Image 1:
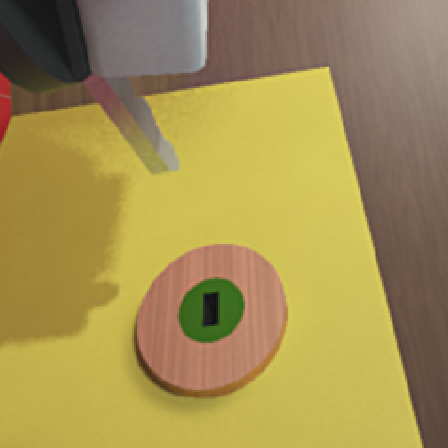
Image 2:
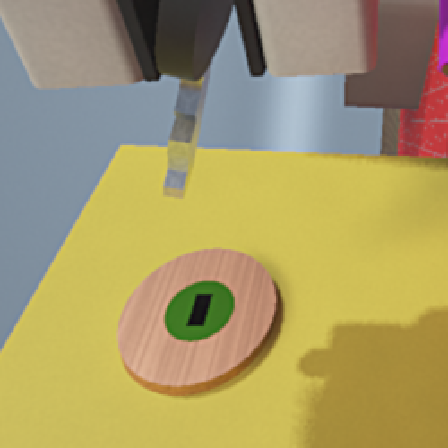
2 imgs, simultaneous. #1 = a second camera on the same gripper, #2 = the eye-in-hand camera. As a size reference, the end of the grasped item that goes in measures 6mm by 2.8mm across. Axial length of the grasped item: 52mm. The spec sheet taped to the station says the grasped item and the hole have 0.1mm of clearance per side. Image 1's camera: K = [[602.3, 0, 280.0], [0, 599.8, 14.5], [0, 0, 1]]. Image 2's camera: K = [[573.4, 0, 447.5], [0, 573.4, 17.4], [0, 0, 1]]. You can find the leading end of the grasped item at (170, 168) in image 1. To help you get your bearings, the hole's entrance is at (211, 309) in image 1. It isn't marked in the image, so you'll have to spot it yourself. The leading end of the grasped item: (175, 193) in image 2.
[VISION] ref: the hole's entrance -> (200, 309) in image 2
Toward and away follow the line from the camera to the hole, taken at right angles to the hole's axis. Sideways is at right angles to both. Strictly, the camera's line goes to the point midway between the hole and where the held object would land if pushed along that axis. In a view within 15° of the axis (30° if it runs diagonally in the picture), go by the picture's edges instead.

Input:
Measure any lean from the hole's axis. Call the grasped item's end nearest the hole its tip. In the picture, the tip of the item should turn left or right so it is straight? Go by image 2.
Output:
right
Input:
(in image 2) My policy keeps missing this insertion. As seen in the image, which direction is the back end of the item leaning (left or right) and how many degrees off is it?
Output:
Right, 11 degrees
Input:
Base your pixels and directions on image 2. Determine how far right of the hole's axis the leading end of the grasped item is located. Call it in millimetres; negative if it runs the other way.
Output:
-1.5
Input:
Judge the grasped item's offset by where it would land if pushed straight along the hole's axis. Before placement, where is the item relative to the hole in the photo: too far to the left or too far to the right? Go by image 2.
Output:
It's too far to the left.
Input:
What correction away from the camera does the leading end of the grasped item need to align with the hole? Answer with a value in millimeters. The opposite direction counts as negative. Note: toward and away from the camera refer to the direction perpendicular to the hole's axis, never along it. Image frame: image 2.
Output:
3.0
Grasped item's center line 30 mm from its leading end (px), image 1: (67, 22)
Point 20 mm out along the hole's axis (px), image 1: (187, 241)
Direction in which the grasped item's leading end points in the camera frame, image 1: [0.31, 0.74, 0.59]
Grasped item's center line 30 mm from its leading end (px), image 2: (203, 23)
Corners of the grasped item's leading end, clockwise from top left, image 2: (167, 187), (186, 190), (183, 199), (163, 195)
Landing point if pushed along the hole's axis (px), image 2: (193, 327)
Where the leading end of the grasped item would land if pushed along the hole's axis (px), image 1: (213, 291)
